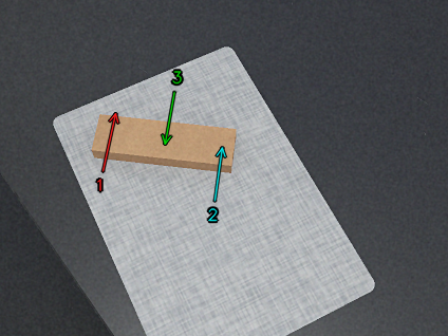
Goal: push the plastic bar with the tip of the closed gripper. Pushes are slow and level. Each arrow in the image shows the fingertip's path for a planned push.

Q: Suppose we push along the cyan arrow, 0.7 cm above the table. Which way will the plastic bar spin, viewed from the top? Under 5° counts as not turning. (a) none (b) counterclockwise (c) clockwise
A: b
